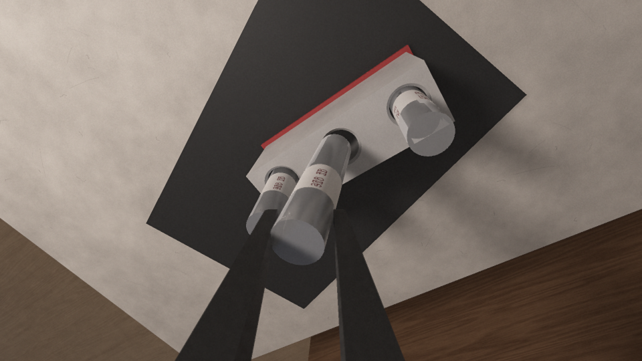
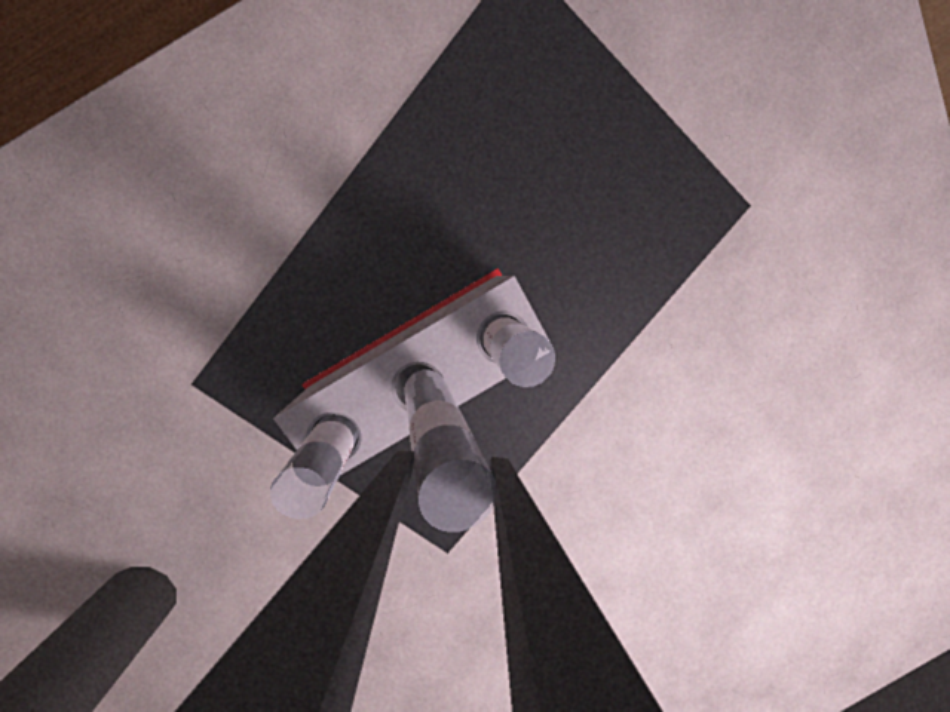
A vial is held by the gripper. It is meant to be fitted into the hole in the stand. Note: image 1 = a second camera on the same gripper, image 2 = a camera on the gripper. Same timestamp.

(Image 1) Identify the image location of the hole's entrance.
(341, 147)
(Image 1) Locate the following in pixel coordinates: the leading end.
(335, 149)
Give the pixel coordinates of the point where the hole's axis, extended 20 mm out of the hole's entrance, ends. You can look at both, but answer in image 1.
(340, 158)
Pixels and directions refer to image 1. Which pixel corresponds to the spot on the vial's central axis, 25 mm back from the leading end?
(329, 162)
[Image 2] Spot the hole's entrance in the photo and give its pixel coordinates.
(418, 387)
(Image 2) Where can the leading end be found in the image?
(425, 390)
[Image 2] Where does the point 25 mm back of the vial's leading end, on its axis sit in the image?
(430, 404)
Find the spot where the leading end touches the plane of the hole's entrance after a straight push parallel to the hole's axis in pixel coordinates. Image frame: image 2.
(425, 388)
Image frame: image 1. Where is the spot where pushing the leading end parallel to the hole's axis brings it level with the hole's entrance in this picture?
(335, 147)
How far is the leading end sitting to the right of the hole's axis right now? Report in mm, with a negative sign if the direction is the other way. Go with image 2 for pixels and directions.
4.2
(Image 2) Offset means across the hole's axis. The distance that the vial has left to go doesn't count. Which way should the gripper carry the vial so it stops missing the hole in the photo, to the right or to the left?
It should carry it to the left.
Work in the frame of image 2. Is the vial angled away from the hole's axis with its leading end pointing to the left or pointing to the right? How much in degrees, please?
6° left
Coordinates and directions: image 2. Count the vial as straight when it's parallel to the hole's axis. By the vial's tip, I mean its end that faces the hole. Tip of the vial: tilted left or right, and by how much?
Left by 6°
